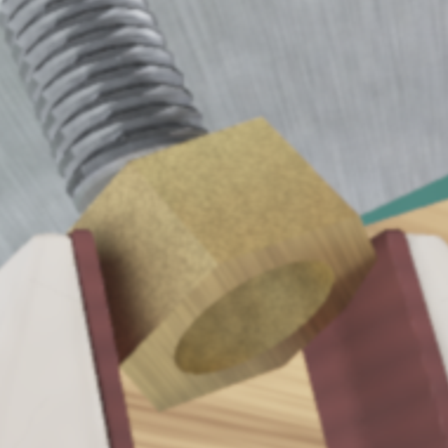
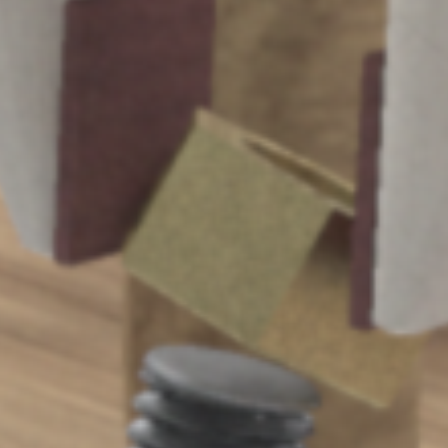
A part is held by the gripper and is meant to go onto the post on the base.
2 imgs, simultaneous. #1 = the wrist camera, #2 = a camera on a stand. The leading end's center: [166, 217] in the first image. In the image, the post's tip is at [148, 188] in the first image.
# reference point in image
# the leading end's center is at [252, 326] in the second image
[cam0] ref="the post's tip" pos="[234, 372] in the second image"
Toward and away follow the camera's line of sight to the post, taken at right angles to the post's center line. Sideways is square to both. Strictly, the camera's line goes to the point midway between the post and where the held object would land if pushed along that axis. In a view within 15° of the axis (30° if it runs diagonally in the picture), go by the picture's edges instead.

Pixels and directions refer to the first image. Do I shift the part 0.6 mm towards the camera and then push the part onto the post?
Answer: No. That move goes the wrong way. Tilt the part's rear end 15° left and 5° away from the camera, pivoting on its leading end. Shift the part 0.6 mm away from the camera. Then slide it straight on.
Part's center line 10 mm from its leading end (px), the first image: [251, 317]
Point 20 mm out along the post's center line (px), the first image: [254, 430]
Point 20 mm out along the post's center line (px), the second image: [307, 70]
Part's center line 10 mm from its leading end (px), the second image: [328, 190]
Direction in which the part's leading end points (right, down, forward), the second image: [-0.48, 0.87, 0.05]
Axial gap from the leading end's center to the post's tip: 3.0 mm
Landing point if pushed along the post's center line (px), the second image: [241, 371]
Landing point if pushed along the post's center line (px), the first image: [151, 183]
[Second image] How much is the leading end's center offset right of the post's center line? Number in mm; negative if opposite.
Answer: +0.4
